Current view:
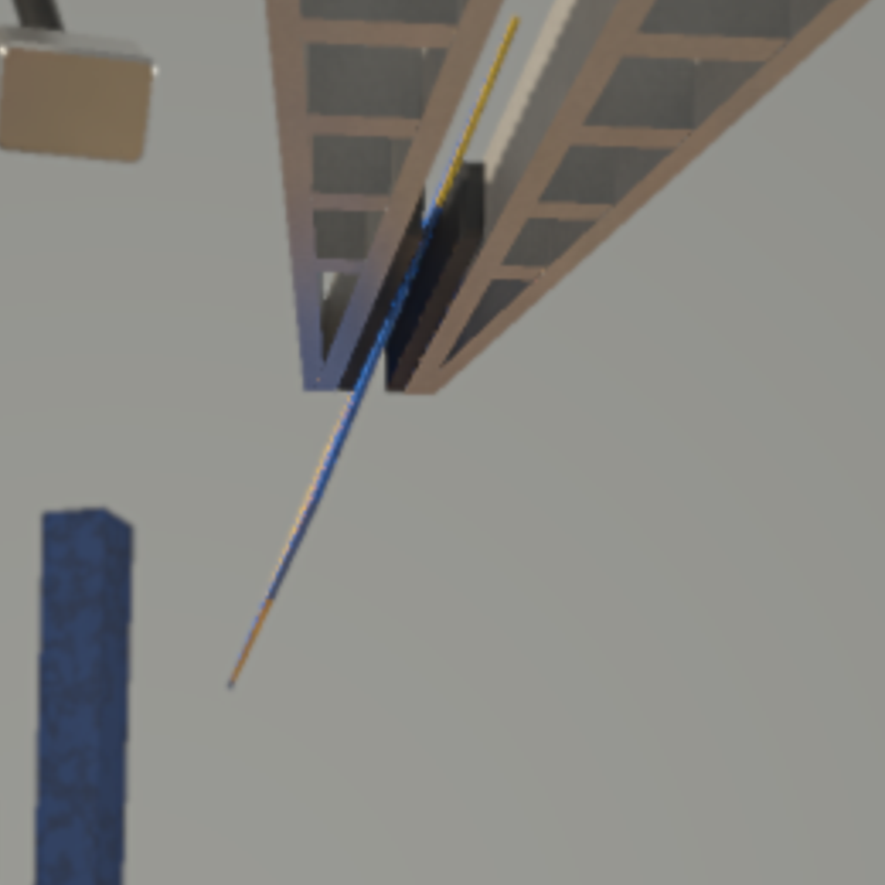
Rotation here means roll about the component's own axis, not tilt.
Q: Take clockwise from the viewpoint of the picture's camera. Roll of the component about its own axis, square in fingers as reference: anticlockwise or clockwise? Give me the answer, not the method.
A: Clockwise
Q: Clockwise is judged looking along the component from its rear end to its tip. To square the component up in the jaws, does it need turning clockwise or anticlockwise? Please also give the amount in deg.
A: Anticlockwise, 21°
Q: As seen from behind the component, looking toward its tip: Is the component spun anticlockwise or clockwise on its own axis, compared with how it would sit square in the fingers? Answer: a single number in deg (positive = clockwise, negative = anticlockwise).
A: 21
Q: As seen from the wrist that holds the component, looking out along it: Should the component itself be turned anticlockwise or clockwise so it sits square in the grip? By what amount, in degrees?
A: Anticlockwise, 21°
